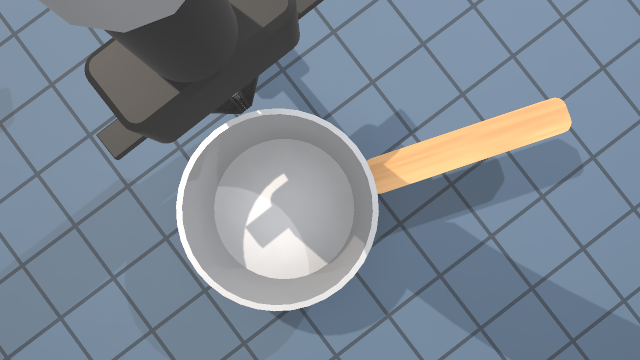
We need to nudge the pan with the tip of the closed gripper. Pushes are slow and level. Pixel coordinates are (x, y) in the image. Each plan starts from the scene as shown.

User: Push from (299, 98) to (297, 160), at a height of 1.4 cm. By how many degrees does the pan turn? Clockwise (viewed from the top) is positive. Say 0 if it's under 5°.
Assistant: 0

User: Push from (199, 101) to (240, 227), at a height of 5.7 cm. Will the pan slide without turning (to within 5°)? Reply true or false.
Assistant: false

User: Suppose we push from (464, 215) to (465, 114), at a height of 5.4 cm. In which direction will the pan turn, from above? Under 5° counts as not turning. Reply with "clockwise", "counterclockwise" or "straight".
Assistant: counterclockwise

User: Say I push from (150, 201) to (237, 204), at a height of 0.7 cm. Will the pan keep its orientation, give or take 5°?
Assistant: Yes.

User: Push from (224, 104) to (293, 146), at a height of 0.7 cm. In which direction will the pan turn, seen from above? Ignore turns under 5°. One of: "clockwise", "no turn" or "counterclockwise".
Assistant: clockwise

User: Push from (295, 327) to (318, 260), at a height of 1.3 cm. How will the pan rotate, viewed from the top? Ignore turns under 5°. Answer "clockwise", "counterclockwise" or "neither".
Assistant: counterclockwise
